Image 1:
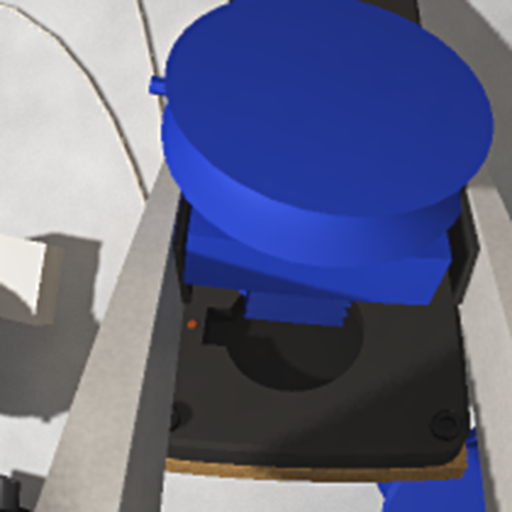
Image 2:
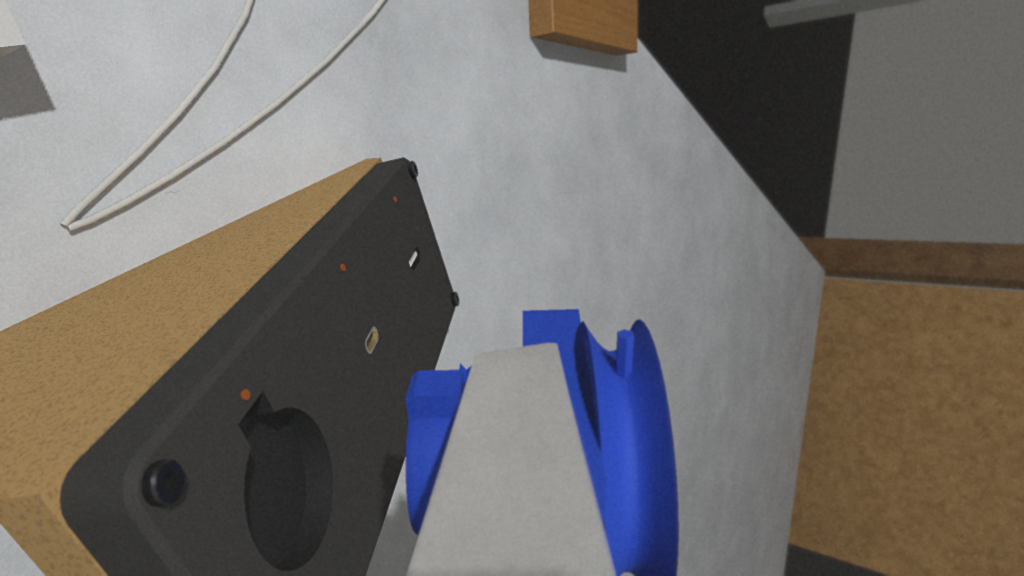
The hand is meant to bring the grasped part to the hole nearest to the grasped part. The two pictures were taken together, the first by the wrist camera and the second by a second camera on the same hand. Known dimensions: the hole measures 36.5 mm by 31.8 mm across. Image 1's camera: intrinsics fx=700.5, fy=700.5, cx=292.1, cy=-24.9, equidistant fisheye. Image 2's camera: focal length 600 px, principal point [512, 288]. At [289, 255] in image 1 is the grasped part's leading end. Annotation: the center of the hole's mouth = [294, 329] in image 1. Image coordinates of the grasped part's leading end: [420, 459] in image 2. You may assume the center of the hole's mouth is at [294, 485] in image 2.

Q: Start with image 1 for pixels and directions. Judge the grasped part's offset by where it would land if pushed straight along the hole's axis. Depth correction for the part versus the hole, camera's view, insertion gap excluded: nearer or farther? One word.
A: nearer
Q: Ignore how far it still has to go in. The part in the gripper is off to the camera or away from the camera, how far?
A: Away from the camera, 2.8 mm.
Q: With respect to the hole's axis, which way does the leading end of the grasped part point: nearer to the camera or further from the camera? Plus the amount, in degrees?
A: Nearer, 2 deg
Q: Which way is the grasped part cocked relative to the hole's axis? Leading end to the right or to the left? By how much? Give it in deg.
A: Left, 12 deg
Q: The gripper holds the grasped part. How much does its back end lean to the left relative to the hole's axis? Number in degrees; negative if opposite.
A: -12
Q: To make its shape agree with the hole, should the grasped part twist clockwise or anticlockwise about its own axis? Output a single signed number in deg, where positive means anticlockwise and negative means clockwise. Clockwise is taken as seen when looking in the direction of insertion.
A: -2
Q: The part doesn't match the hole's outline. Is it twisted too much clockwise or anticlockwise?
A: anticlockwise
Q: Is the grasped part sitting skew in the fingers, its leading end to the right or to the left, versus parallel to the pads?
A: Left
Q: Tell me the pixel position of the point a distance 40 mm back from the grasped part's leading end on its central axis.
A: [327, 106]
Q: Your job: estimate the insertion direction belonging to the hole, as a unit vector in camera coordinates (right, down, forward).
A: [0.04, 0.84, 0.54]
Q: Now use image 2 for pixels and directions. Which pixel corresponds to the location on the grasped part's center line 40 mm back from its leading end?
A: [620, 455]
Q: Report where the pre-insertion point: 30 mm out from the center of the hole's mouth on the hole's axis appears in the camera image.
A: [432, 467]
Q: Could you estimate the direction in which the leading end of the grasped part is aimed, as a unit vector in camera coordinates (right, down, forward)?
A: [-1.00, 0.03, 0.04]
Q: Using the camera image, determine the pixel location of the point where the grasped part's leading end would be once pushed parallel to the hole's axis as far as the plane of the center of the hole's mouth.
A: [299, 475]
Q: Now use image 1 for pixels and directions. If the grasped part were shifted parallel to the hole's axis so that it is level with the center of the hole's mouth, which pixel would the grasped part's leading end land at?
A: [295, 319]
